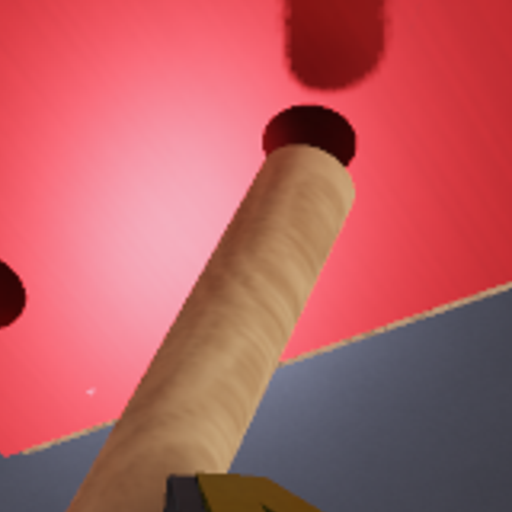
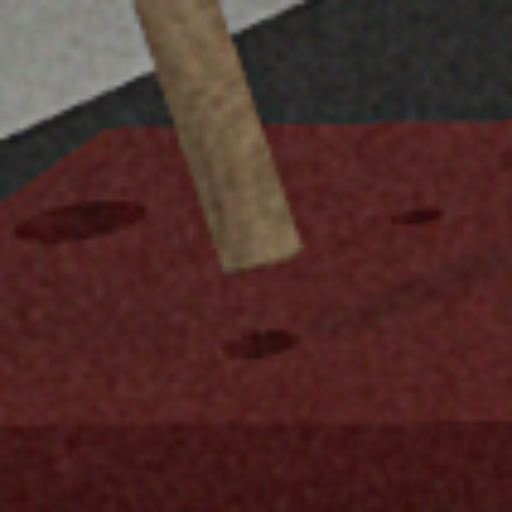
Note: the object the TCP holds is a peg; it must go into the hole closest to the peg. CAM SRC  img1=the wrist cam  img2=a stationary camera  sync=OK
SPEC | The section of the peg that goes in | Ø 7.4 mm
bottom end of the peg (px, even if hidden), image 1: [308, 181]
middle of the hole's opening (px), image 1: [309, 143]
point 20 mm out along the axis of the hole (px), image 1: [290, 309]
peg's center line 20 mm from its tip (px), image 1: [217, 358]
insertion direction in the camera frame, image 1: [0.20, -0.65, 0.74]
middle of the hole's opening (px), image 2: [260, 344]
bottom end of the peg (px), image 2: [264, 264]
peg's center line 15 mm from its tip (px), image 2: [213, 111]
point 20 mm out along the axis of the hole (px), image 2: [221, 143]
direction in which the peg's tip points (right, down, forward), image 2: [0.26, 0.94, 0.22]
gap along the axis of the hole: 8 mm
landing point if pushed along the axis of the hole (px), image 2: [279, 339]
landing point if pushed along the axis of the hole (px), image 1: [314, 124]
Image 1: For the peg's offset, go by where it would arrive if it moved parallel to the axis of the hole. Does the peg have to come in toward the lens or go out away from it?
out
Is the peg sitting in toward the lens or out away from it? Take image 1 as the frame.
in
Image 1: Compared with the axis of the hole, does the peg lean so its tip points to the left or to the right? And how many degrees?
14 degrees right
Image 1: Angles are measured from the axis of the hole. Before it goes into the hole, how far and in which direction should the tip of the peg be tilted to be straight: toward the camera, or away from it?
2° away from the camera
